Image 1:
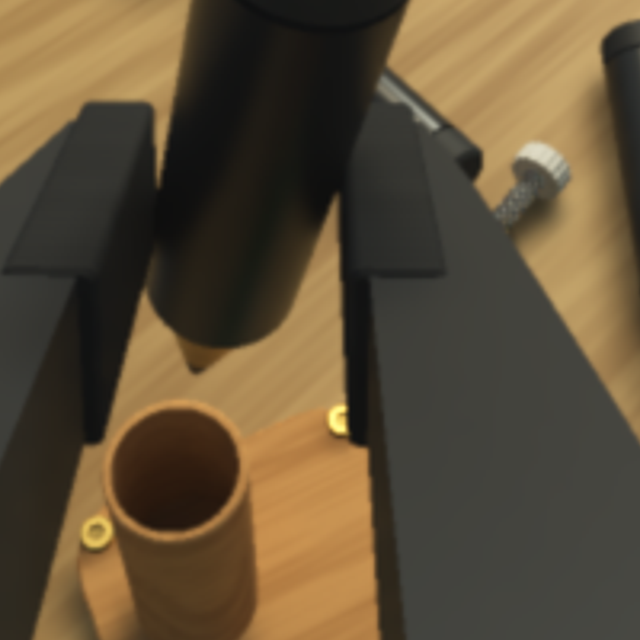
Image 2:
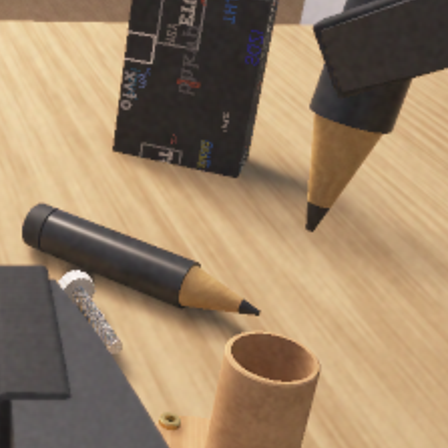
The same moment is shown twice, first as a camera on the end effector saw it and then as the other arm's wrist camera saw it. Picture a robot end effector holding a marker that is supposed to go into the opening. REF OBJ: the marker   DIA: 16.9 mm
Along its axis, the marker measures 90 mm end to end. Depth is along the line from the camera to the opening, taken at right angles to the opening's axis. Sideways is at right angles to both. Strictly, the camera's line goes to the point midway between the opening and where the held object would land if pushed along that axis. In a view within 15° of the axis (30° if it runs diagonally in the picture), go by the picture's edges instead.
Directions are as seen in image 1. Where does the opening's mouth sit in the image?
(175, 468)
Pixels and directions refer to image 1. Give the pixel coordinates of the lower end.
(195, 368)
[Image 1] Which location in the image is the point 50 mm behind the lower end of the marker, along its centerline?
(254, 155)
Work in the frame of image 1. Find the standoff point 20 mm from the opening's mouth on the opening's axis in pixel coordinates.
(163, 403)
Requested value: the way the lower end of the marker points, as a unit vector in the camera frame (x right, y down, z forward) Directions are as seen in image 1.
[-0.18, 0.61, 0.77]
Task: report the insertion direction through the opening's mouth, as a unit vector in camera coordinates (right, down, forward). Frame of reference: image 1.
[0.00, 0.68, 0.73]
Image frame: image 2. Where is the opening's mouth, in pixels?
(272, 356)
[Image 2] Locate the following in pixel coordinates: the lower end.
(309, 230)
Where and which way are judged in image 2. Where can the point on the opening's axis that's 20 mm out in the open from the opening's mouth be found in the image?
(289, 279)
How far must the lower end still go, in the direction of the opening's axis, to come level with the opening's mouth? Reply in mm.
30 mm
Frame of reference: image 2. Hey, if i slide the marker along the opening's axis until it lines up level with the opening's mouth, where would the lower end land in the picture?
(282, 347)
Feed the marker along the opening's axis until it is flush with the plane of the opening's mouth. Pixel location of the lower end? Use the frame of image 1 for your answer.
(209, 471)
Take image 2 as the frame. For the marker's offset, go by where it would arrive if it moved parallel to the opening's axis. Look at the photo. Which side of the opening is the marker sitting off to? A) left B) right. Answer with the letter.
B
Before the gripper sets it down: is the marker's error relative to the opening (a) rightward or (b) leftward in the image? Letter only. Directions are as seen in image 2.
a
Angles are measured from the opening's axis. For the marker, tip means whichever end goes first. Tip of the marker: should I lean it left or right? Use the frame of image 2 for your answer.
Right.
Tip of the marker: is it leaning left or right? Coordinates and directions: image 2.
Left.
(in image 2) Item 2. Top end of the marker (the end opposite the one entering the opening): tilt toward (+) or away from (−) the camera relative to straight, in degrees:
-9°
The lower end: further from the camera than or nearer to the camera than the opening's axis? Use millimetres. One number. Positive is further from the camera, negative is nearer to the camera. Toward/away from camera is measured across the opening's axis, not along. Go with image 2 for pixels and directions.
5
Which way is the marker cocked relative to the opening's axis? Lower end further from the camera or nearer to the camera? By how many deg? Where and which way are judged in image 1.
further, 6°
